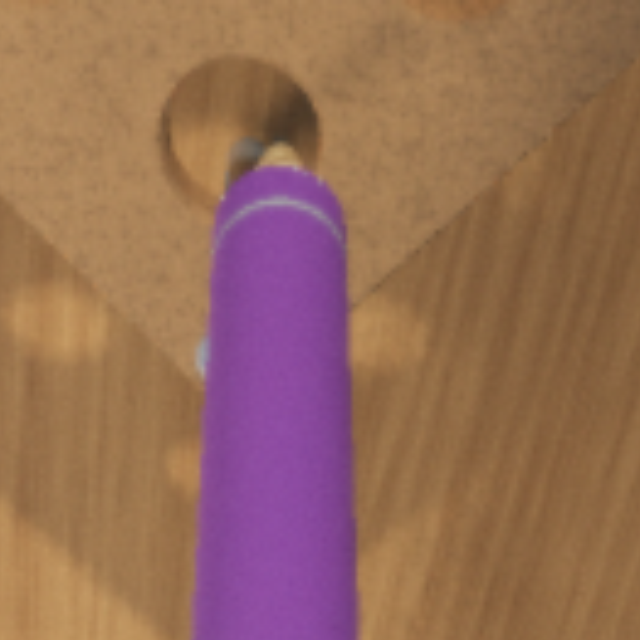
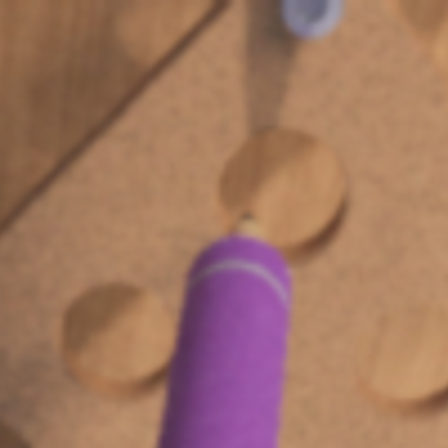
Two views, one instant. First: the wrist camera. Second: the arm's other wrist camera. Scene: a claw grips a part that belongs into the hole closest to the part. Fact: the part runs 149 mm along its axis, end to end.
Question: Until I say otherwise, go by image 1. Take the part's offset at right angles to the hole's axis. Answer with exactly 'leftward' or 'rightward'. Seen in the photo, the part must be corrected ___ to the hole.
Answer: leftward
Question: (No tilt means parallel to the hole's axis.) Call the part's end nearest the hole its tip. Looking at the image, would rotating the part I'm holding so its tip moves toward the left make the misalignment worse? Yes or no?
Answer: Yes
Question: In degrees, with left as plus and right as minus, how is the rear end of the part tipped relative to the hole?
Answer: -2°
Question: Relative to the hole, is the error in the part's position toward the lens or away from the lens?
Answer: Toward the lens
